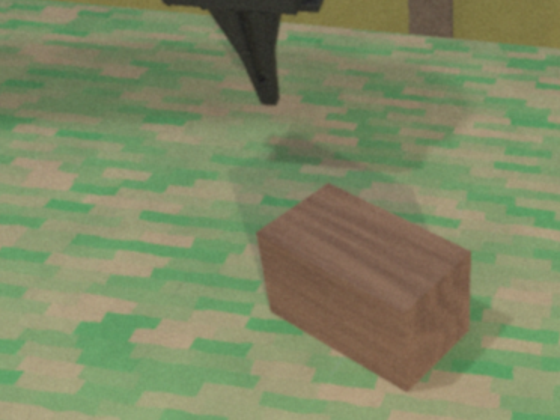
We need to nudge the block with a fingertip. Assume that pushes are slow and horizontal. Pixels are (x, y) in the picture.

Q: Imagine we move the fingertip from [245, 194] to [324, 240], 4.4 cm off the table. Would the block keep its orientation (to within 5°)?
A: Yes.
